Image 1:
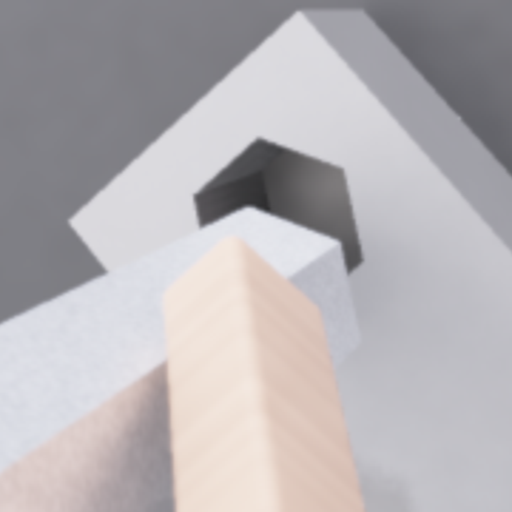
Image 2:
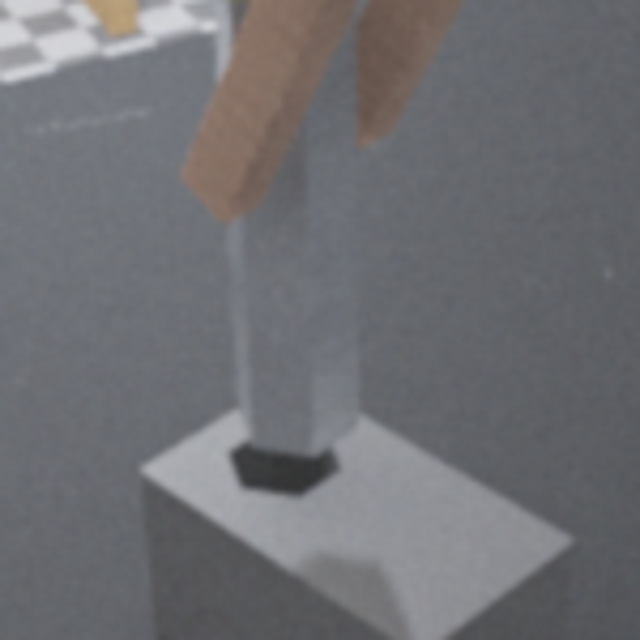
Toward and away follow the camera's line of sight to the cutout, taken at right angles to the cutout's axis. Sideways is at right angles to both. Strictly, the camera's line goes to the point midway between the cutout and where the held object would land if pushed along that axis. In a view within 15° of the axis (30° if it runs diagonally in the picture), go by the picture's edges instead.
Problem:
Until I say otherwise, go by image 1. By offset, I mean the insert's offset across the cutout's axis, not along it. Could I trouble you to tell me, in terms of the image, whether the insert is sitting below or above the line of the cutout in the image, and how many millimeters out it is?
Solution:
Below, 5.9 mm
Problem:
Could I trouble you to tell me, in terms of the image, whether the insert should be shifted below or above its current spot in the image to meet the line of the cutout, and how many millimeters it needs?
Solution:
Above, 5.9 mm
